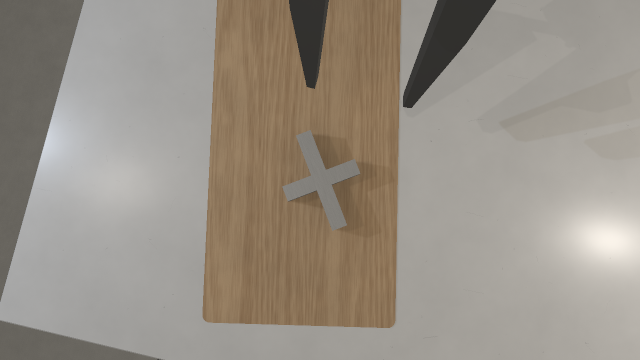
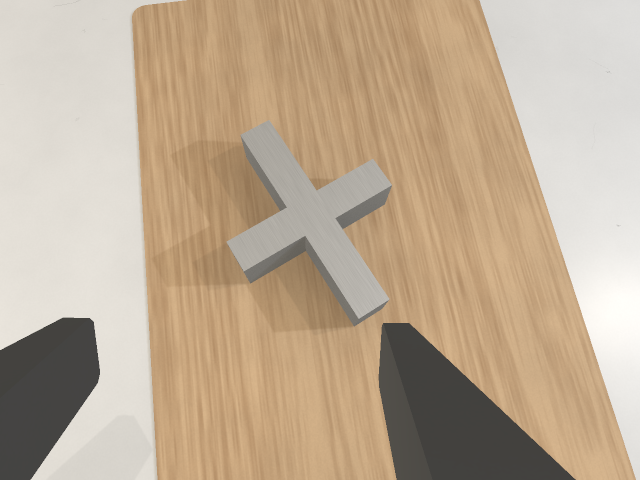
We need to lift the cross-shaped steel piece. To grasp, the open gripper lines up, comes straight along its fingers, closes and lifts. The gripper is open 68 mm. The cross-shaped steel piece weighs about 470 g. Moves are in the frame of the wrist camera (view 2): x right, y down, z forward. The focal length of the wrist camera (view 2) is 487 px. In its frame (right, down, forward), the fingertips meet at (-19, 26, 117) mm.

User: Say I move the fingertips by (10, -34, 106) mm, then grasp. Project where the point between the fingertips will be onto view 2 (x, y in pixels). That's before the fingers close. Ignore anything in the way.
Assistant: (299, 223)

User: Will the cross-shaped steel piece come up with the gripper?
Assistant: Yes.
